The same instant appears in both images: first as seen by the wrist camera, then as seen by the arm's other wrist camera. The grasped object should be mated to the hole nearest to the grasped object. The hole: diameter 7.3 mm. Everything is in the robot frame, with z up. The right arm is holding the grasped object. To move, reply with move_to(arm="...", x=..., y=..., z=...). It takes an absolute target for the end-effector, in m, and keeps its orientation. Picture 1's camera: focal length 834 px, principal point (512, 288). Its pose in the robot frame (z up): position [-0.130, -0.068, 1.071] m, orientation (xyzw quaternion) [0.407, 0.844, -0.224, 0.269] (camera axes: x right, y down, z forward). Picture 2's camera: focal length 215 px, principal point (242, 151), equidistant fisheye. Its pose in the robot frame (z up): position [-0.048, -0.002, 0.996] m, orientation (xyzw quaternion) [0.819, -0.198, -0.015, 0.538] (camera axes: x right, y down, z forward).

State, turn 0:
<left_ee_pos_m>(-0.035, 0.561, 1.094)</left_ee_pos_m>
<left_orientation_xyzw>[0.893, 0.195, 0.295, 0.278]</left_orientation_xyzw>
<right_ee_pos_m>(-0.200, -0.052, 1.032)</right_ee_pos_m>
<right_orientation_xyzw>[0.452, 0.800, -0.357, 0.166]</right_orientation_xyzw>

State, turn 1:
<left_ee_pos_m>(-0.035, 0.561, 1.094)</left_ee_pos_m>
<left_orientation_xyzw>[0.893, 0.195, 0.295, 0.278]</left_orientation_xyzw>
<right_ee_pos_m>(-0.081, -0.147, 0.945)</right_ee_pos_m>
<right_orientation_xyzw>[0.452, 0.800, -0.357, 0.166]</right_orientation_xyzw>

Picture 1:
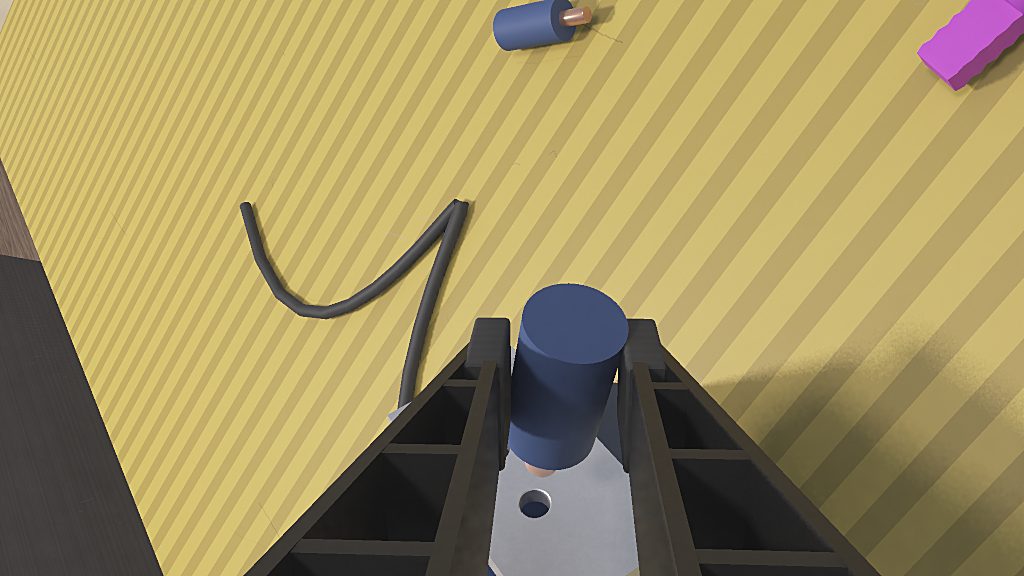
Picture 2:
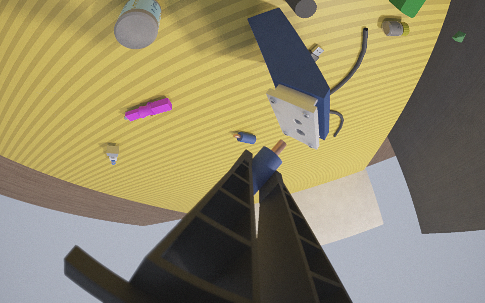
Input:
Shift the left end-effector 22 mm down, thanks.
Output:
move_to(arm="left", x=-0.035, y=0.561, z=1.072)
